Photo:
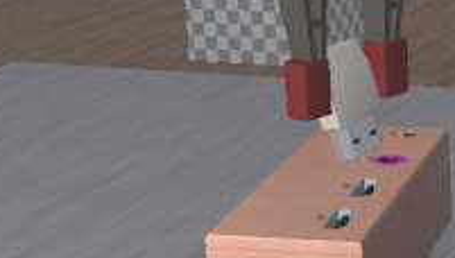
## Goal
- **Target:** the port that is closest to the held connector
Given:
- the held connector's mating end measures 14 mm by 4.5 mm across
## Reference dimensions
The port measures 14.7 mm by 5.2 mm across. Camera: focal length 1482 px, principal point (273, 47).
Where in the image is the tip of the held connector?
(363, 152)

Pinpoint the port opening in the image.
(366, 187)

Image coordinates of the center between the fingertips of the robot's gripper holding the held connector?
(349, 104)

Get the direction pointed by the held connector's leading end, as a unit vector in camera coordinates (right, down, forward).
[0.30, 0.94, 0.14]

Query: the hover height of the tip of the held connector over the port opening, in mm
9.6 mm

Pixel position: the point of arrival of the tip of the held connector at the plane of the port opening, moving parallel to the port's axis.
(365, 187)

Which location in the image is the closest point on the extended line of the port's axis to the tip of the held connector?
(364, 152)

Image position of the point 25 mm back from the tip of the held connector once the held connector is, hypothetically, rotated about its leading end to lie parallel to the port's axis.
(358, 58)

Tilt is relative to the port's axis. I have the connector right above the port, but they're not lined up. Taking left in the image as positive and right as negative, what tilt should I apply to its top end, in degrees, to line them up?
-14°

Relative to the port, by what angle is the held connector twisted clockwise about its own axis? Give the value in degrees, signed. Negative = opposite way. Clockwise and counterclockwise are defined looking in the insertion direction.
31

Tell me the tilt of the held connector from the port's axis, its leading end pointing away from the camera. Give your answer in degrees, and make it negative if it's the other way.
-3
